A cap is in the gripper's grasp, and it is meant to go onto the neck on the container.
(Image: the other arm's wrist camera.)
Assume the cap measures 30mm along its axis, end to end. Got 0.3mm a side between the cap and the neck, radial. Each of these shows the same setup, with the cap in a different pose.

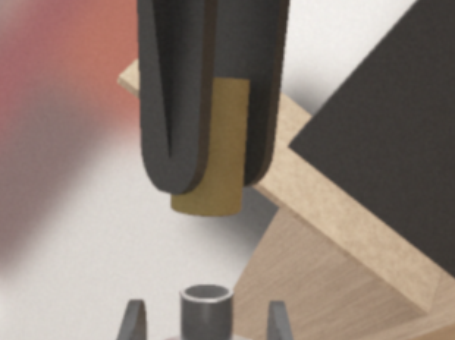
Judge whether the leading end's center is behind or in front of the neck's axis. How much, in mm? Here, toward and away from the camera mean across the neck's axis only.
5.6 mm behind
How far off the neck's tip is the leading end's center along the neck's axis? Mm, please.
19.3 mm

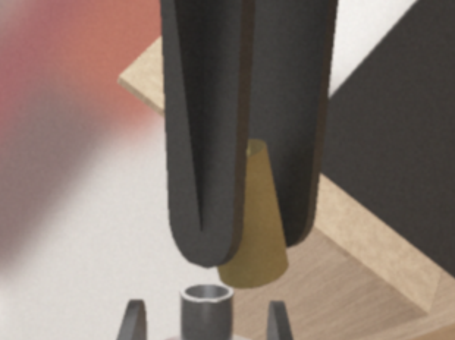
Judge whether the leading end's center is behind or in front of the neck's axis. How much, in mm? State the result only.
1.2 mm behind
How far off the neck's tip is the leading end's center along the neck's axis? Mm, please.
5.2 mm

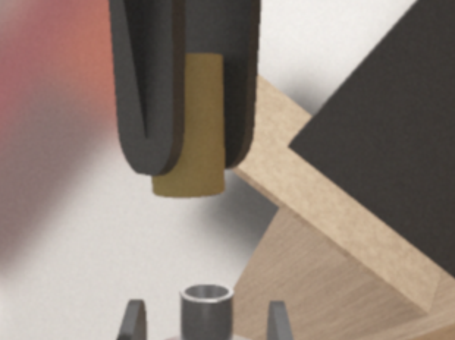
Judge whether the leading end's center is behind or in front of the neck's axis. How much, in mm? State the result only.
4.2 mm behind
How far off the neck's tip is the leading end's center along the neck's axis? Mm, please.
23.7 mm

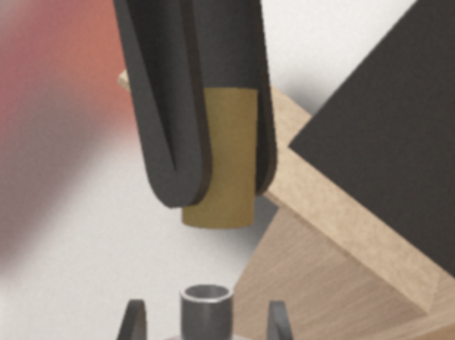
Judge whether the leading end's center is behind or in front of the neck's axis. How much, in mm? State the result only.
2.1 mm behind
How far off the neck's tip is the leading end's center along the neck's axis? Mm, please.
16.7 mm

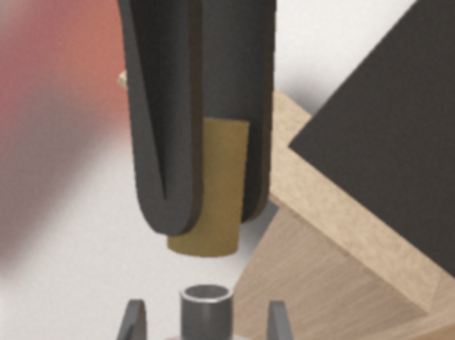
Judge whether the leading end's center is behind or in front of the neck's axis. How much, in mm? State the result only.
1.3 mm behind
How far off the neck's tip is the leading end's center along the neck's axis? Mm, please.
10.7 mm

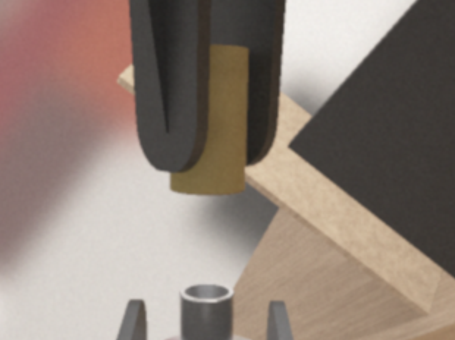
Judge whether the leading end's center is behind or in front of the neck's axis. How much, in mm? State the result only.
0.0 mm
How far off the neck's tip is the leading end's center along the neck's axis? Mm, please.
24.9 mm
